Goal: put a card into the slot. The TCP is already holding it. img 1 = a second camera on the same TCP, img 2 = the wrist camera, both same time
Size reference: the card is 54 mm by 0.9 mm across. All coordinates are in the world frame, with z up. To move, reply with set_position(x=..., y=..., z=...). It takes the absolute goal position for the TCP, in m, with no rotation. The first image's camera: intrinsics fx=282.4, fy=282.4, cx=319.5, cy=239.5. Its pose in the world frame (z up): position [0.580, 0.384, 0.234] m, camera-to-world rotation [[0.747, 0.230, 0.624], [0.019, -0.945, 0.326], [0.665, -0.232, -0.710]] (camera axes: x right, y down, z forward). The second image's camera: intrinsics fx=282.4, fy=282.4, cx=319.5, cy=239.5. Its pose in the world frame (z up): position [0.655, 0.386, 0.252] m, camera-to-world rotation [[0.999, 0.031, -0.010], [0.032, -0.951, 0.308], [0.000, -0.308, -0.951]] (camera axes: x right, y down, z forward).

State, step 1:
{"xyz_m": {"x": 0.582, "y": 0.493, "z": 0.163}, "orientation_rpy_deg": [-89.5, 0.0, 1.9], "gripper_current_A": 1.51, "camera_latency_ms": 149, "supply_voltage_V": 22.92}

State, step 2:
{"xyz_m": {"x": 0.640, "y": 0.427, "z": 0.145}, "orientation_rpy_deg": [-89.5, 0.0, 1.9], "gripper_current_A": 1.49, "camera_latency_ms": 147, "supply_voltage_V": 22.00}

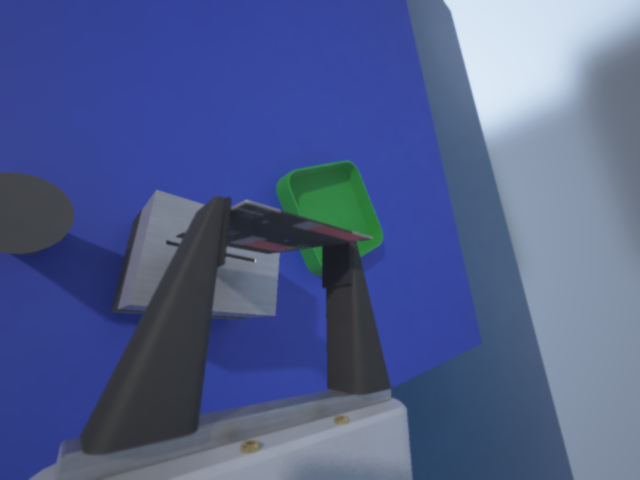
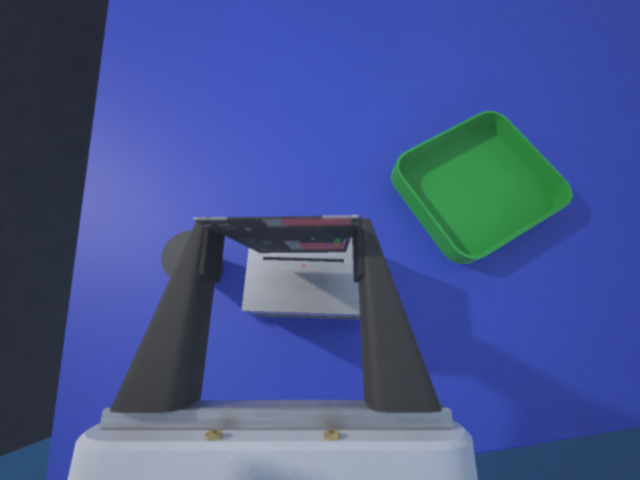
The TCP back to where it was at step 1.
set_position(x=0.582, y=0.493, z=0.163)
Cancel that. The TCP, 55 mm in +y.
set_position(x=0.640, y=0.482, z=0.145)
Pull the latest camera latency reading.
147 ms
